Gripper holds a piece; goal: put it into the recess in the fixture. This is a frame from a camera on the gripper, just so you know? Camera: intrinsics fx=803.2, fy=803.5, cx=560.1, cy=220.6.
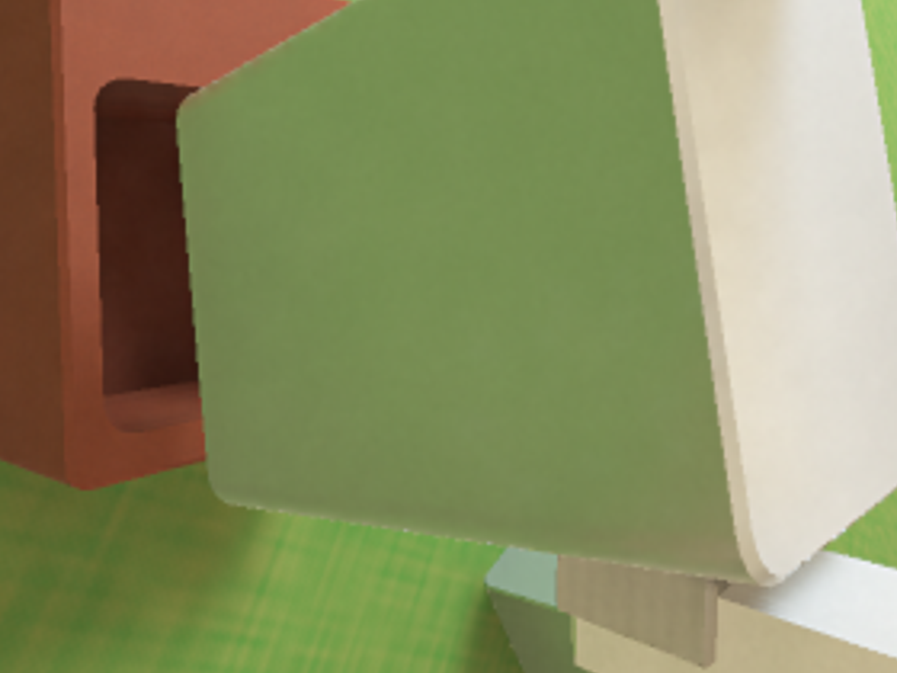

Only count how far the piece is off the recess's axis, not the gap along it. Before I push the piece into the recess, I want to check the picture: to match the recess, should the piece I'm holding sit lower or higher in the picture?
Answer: higher

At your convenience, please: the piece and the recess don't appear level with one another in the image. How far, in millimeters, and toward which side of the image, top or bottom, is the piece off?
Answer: Toward the bottom, 5.7 mm

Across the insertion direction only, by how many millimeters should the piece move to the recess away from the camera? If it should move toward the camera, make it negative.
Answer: +1.4 mm

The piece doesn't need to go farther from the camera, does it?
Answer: Yes, it does.

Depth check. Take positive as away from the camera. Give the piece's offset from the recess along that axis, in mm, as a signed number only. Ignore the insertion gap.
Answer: -1.4

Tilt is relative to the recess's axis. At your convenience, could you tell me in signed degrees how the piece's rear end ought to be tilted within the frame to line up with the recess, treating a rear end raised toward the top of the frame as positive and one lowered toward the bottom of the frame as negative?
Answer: -6°

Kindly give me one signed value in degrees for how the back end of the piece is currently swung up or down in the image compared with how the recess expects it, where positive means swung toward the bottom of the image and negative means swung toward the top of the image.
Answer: -6°

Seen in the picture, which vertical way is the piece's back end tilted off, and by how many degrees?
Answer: Up, 6°

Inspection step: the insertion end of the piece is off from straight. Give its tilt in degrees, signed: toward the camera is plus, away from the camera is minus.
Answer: -3°

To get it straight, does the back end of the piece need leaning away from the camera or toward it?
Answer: Away from the camera

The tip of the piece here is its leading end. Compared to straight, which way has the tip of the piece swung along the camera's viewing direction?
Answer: Away from the camera
